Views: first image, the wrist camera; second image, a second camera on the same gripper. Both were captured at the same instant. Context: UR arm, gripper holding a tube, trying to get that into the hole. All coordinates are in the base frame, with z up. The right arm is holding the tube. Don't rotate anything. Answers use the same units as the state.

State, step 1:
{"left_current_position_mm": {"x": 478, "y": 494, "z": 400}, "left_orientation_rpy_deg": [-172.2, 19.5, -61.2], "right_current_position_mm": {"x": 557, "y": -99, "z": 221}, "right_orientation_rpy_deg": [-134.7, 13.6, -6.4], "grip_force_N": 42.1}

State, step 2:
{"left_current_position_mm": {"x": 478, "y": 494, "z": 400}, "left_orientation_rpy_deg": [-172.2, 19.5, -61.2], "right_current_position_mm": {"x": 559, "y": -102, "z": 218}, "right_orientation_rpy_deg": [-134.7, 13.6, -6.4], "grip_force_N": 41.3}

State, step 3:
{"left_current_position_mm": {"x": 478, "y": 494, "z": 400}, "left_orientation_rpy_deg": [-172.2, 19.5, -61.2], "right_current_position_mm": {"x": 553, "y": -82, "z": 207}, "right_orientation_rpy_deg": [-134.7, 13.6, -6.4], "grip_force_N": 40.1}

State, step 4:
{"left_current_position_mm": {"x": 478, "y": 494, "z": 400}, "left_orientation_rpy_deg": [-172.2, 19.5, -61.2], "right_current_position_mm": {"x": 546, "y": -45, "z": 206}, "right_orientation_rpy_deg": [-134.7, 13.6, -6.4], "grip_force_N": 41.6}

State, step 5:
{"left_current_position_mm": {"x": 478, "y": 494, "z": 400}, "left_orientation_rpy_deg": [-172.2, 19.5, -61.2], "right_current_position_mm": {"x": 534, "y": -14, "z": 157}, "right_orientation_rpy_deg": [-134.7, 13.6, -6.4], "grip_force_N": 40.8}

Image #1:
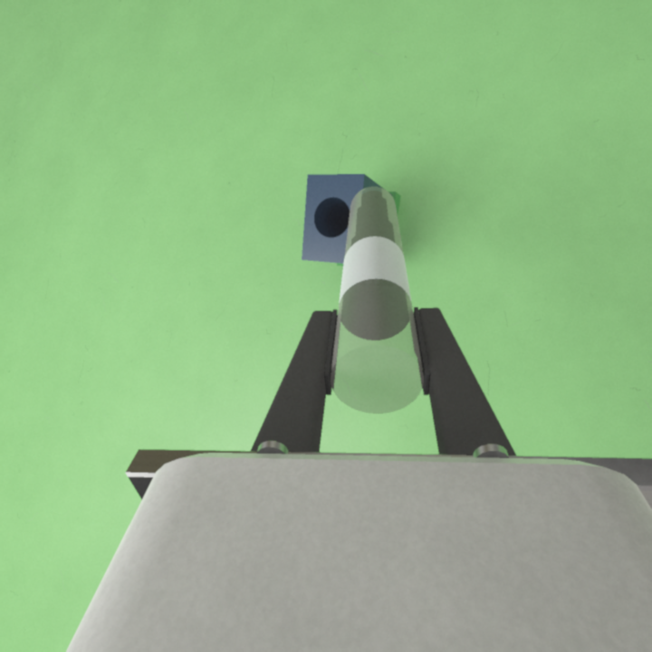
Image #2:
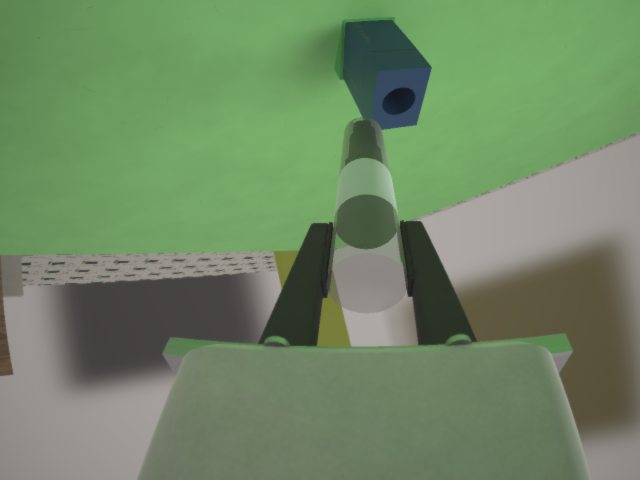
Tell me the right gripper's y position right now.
-14

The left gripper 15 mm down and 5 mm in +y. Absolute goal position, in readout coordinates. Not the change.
{"x": 478, "y": 499, "z": 385}
